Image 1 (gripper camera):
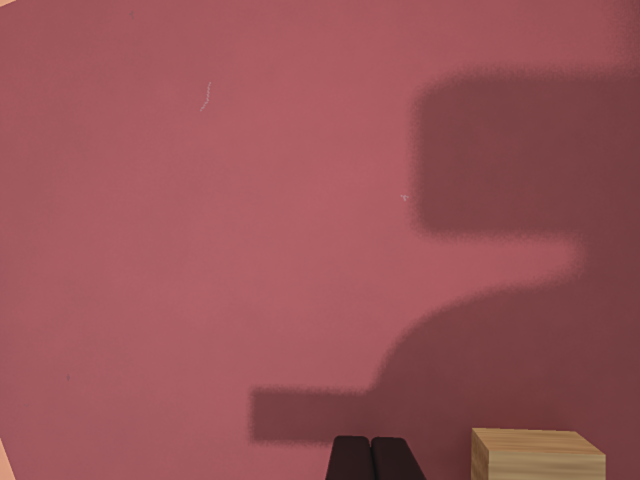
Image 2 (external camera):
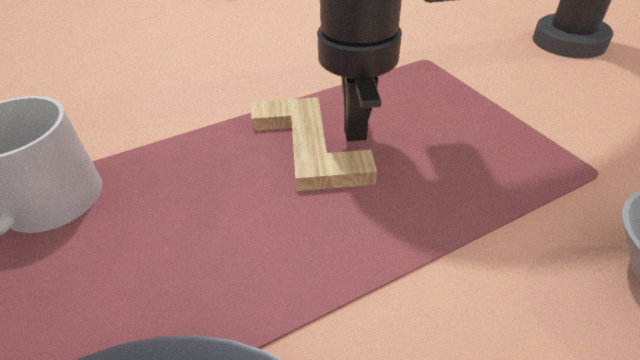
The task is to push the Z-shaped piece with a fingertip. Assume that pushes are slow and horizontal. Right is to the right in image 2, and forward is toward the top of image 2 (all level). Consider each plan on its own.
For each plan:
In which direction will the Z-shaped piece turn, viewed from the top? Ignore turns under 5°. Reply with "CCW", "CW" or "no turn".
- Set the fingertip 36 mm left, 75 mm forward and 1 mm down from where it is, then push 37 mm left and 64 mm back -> CCW
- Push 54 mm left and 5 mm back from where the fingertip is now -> no turn
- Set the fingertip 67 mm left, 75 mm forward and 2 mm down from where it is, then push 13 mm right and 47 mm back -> no turn
